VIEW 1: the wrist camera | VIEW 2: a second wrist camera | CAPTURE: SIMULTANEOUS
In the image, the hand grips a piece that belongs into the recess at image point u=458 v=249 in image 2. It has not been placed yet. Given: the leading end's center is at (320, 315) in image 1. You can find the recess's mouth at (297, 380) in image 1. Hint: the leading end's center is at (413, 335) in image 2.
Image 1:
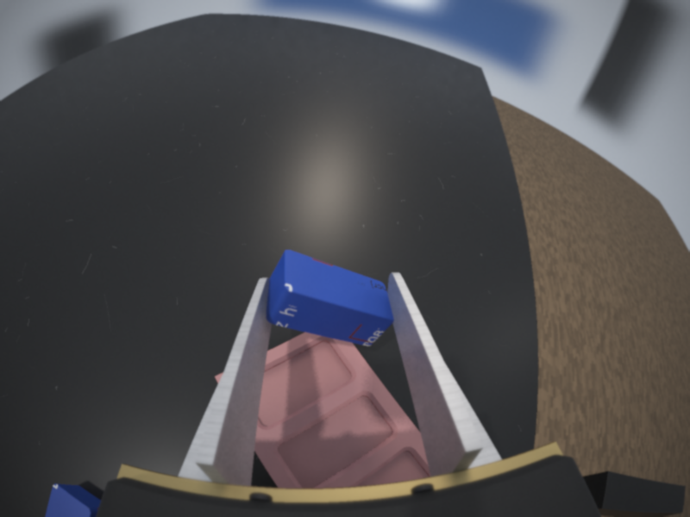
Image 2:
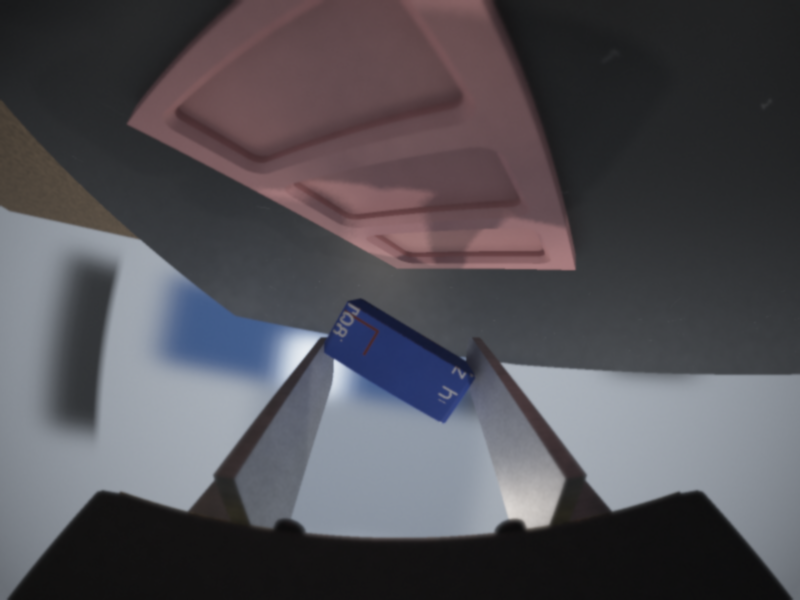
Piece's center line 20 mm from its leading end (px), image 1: (341, 286)
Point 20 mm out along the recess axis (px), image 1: (298, 368)
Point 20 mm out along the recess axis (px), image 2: (450, 309)
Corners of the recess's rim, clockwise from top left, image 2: (368, 238), (531, 230), (546, 262), (407, 262)
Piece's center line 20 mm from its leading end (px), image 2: (387, 378)
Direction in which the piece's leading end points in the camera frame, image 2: [0.51, -0.86, -0.09]
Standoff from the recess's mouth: 28.0 mm
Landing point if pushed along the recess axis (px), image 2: (424, 263)
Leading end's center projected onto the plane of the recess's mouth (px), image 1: (314, 339)
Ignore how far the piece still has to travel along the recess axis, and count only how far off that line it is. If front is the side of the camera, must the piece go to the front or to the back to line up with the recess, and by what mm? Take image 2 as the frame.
To the front, 22.9 mm.
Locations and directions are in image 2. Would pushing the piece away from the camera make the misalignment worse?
Yes
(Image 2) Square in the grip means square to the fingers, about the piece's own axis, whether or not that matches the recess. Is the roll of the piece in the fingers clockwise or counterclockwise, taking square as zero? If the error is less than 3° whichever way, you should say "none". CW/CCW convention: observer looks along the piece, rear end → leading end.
Counterclockwise
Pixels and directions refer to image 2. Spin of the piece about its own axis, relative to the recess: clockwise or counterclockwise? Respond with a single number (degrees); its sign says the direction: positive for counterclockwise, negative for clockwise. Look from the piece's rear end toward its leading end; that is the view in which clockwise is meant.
-30
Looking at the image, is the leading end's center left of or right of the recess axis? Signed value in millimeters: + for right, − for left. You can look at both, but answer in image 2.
-11.2
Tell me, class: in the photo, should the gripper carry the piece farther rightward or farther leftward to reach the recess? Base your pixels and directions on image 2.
It should carry it farther rightward.
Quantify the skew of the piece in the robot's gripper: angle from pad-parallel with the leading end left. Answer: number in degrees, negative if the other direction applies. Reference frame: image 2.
-31
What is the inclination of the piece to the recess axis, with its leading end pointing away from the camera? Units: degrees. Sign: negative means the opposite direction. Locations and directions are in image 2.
-13
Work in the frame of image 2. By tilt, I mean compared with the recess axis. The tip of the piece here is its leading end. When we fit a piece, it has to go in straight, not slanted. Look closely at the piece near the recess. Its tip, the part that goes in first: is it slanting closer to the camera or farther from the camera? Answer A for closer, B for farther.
A
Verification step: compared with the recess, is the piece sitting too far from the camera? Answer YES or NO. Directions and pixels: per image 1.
YES
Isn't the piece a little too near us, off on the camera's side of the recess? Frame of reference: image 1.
No
